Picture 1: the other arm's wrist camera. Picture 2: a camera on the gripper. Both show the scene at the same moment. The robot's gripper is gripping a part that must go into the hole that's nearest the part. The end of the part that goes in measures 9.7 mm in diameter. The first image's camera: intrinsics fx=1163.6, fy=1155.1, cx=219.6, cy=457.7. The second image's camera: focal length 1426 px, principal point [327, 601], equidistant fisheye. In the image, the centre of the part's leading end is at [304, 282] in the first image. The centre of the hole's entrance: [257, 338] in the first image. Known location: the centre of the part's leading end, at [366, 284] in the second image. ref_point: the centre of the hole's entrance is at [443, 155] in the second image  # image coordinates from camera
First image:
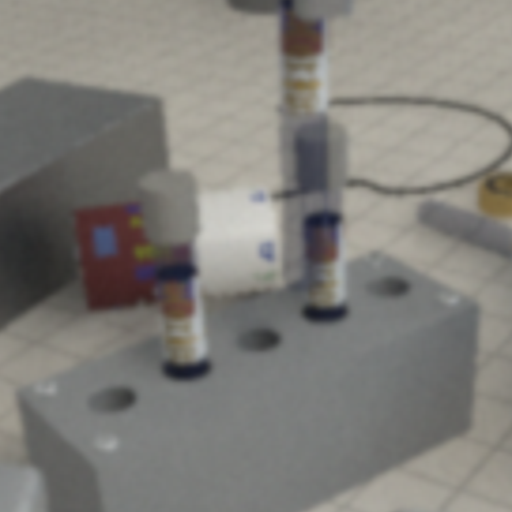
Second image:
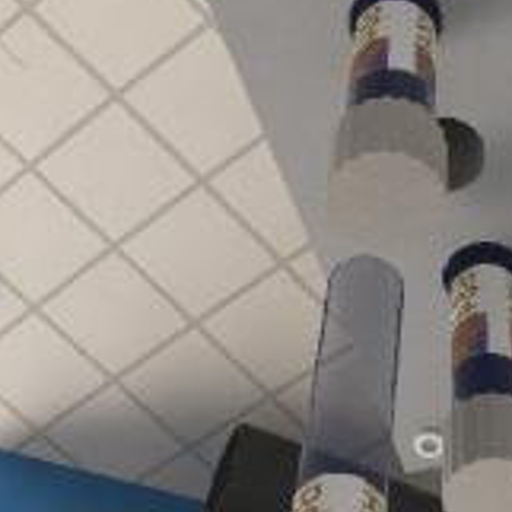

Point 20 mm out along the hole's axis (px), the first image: [253, 263]
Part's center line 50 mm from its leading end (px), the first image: [303, 61]
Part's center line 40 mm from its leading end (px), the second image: [340, 500]
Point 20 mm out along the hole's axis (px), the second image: [444, 233]
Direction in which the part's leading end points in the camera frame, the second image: [0.09, -0.73, 0.68]
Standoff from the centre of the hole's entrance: 1.79 cm
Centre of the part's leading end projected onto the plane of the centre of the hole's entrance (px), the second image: [371, 212]
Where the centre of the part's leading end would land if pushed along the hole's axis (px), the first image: [306, 350]

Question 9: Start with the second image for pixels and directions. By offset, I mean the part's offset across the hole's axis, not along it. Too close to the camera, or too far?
Too far.

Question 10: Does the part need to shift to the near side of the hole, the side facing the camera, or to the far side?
near

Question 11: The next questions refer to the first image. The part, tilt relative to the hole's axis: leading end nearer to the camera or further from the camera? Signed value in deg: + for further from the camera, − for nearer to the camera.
1
